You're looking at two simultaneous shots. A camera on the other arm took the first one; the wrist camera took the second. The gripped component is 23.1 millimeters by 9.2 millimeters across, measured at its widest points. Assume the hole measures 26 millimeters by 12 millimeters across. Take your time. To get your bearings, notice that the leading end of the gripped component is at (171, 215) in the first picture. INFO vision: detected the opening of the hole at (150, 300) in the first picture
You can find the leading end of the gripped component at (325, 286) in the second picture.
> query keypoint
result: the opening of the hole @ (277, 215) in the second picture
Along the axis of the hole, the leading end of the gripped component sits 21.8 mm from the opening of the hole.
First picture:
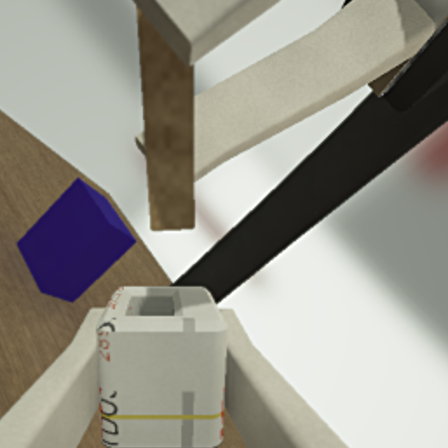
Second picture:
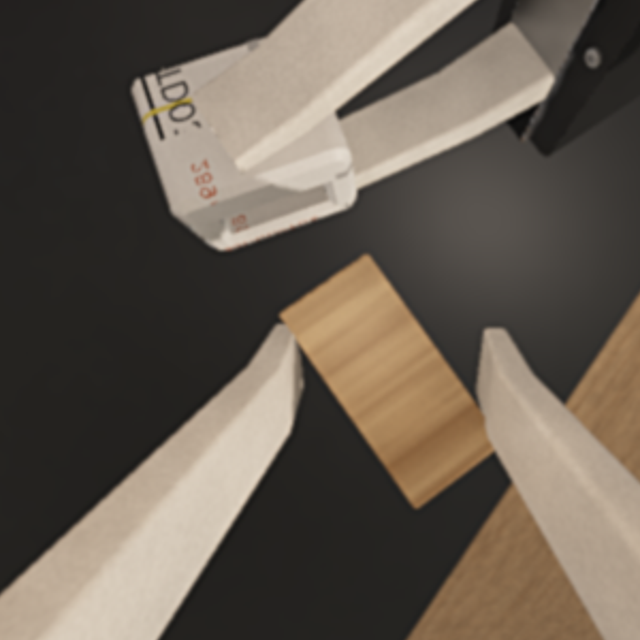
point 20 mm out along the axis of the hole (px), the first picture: (149, 221)
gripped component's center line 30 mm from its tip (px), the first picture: (165, 62)
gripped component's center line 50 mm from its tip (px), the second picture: (456, 471)
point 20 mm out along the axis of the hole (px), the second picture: (305, 292)
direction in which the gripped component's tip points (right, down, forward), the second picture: [-0.58, -0.81, 0.05]
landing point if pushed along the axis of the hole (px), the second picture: (293, 199)
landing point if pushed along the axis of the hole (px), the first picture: (170, 305)
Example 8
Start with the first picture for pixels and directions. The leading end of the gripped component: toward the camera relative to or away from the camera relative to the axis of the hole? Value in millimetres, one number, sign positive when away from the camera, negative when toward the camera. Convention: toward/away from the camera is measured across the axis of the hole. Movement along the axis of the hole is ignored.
-5.2
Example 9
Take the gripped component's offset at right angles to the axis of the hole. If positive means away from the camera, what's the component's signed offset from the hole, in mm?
-5.2 mm
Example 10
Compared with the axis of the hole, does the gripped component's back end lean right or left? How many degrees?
left, 3 degrees
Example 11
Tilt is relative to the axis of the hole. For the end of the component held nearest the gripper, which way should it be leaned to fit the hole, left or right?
right
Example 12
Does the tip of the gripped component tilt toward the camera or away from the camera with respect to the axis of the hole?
away
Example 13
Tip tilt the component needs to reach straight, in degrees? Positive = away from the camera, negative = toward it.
-15°
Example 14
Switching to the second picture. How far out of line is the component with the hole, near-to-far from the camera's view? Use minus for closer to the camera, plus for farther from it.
-5.5 mm
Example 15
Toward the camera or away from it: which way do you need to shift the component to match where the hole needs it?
Away
